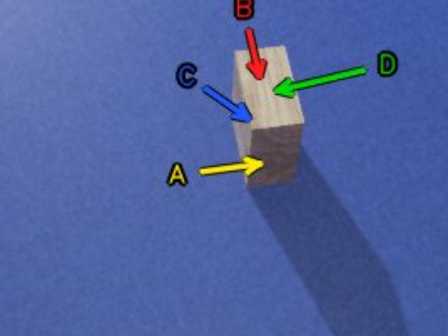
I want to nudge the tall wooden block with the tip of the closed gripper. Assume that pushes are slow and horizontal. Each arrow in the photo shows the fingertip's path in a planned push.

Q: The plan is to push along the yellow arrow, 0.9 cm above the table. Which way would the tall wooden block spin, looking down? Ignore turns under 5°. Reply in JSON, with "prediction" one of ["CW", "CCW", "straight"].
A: {"prediction": "CCW"}
